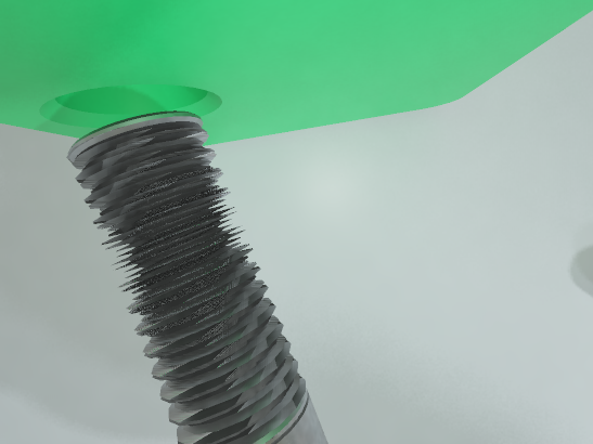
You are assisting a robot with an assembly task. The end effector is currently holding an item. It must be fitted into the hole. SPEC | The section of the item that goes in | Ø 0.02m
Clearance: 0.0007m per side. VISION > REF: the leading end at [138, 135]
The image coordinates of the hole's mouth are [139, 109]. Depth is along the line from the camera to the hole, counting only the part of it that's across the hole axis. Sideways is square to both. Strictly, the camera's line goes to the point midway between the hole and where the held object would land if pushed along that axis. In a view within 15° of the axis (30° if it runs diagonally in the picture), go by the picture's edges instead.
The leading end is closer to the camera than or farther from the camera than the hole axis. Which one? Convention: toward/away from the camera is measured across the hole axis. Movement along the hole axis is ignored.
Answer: closer
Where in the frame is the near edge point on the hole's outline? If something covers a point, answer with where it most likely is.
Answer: [136, 89]
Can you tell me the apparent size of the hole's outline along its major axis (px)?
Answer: 152 px
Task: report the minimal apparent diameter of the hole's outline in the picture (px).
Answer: 36 px
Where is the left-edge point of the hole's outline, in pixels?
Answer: [58, 114]
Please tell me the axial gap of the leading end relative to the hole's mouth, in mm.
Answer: 4 mm
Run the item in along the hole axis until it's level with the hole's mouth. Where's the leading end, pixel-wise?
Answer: [134, 107]
